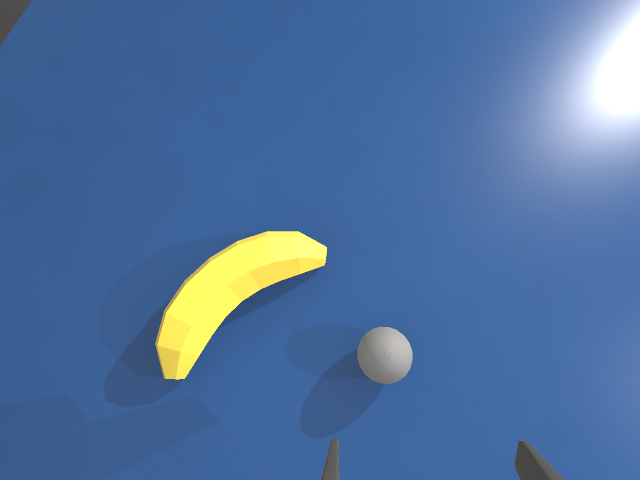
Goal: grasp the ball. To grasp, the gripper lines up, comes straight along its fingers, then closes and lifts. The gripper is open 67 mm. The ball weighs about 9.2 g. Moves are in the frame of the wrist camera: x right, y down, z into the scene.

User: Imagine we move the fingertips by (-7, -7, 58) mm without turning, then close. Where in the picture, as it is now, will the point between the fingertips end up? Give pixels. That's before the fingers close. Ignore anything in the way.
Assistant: (381, 376)

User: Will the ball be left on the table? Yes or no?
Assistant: Yes

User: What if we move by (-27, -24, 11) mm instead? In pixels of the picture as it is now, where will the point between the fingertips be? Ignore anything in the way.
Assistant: (352, 378)

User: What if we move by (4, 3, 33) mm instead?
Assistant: (415, 418)
